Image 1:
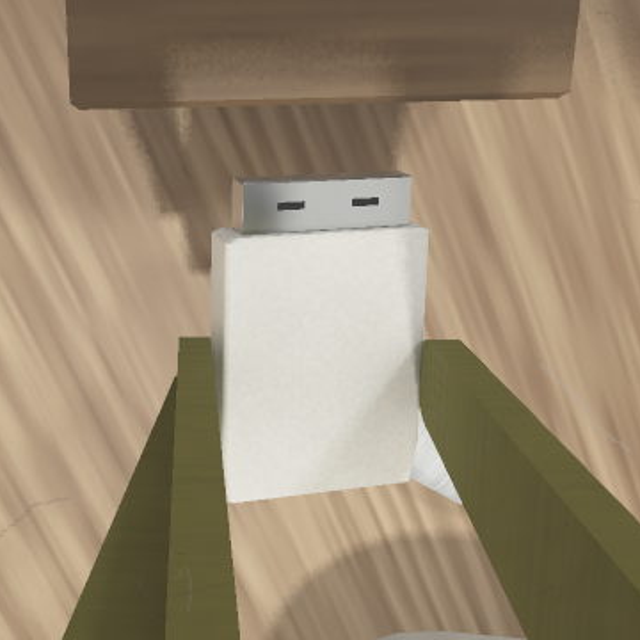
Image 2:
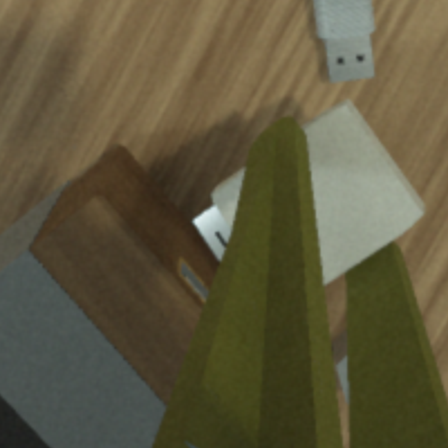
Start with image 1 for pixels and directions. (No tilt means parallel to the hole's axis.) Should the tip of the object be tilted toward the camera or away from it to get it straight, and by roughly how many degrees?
Toward the camera, 7°

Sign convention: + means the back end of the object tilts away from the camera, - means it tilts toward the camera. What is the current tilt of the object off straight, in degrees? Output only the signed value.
-7

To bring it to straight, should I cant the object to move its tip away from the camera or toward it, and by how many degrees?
Tip toward the camera, 7°

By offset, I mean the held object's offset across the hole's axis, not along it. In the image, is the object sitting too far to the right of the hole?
Yes

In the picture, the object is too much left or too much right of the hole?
Too much right

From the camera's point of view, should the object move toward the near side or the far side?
Toward the far side.
